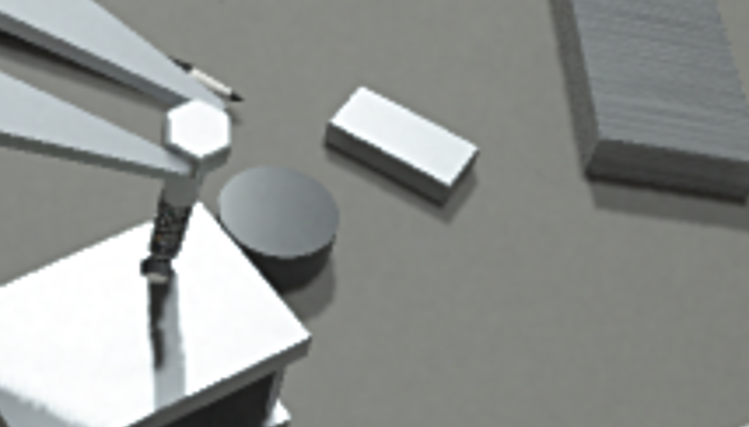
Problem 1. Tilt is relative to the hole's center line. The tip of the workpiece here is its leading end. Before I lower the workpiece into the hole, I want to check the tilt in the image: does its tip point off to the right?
No
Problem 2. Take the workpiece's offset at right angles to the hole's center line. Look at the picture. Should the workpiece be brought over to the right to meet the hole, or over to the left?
left
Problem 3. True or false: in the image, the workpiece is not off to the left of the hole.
True
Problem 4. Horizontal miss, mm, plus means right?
1.2 mm
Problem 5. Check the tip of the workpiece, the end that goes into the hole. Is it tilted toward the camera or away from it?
Away from it
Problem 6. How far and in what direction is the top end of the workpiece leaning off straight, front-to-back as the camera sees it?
14° toward the camera
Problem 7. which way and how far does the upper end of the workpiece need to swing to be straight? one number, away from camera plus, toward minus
+14°
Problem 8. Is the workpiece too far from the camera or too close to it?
Too far from the camera, by 2.8 mm.
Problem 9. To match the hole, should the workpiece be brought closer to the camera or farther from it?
Closer
